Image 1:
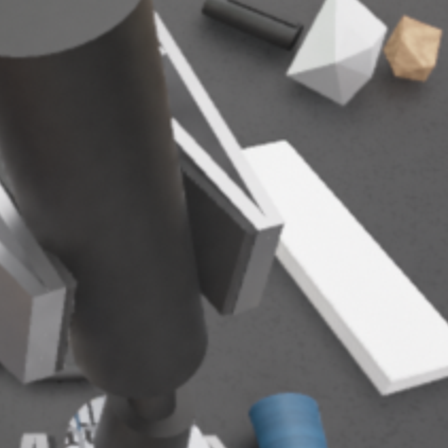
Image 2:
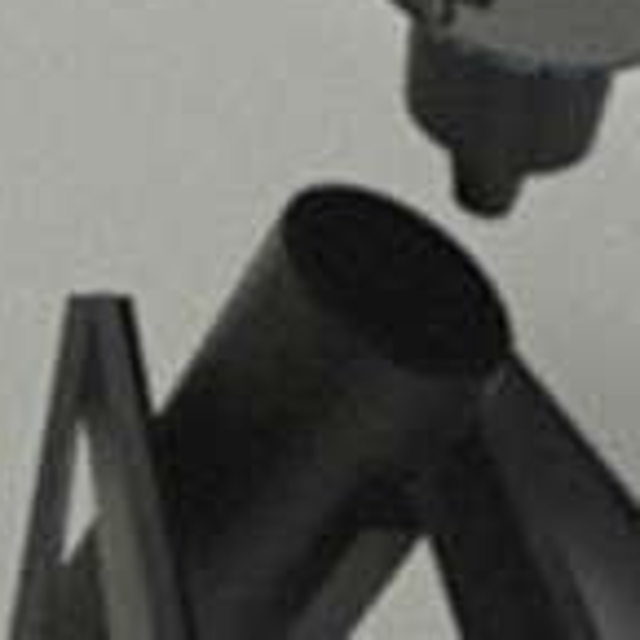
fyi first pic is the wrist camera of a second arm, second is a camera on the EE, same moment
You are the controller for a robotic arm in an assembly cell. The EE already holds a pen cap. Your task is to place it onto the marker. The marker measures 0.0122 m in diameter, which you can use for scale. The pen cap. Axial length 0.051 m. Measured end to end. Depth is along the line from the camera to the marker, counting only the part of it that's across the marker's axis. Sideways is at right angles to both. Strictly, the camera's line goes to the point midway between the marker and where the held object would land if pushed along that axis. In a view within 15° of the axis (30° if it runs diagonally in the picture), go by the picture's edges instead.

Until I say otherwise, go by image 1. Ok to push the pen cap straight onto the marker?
Not yet. Tilt the pen cap's back end 14 degrees right and 14 degrees away from the camera, pivoting on its leading end. Shift the pen cap 3 mm right and 3 mm away from the camera. Then guide it straight on.
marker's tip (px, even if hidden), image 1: [160, 363]
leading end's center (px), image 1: [137, 338]
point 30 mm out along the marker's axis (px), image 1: [208, 171]
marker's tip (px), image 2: [481, 199]
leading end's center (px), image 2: [398, 275]
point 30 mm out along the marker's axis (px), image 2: [420, 526]
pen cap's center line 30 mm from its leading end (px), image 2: [203, 566]
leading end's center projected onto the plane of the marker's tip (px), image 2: [411, 199]
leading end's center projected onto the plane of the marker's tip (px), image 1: [129, 373]
